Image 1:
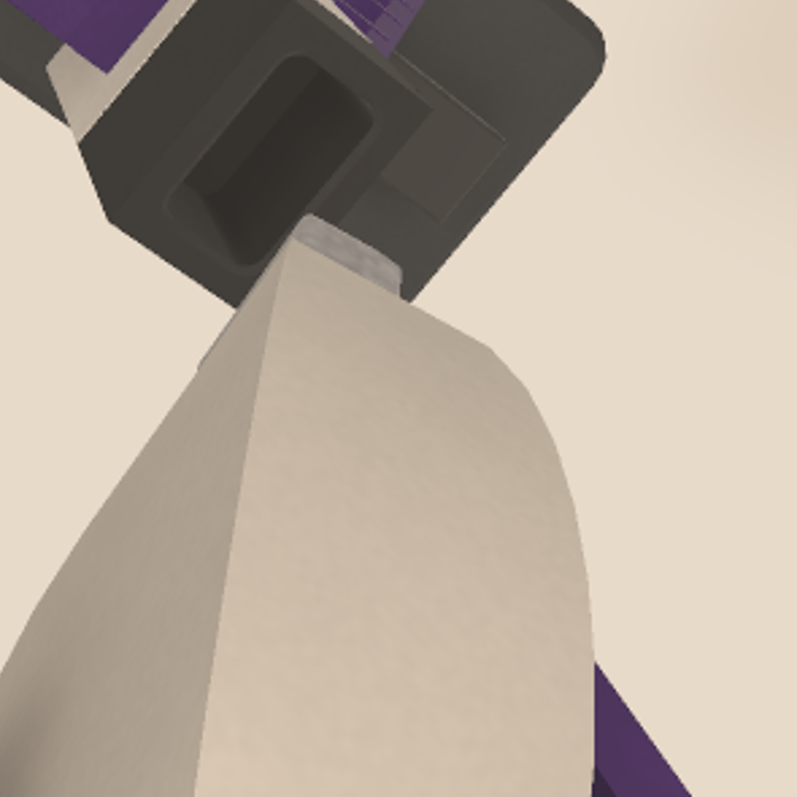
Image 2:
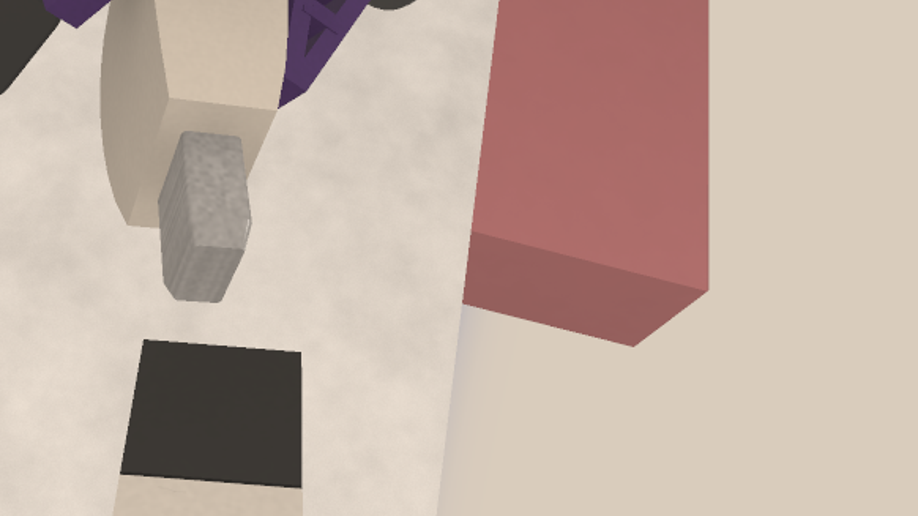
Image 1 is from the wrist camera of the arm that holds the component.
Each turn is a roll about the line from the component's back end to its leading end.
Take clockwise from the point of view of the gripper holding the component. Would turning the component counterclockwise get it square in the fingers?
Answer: yes
